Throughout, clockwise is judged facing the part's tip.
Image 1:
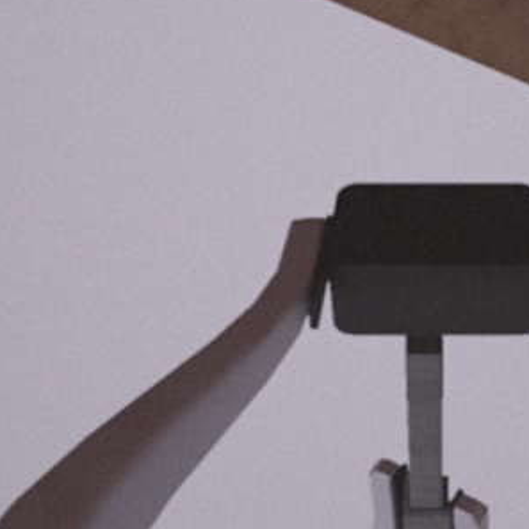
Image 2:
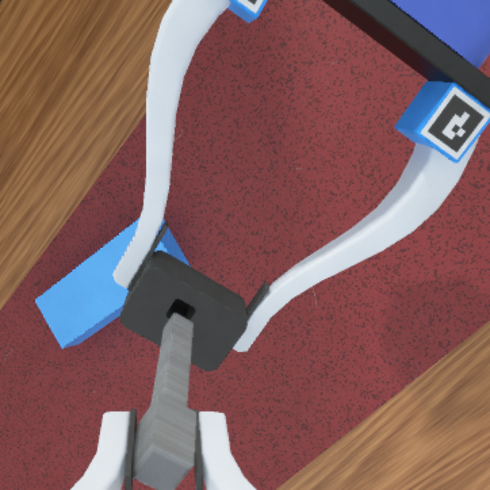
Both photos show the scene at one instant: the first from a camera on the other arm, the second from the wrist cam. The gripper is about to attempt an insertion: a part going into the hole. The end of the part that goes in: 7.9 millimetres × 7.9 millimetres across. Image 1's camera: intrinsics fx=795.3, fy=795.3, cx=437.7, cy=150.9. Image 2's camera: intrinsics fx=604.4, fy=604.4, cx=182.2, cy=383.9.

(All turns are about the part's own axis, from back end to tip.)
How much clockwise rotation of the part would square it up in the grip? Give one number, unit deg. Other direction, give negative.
30
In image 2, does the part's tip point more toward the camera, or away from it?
Away
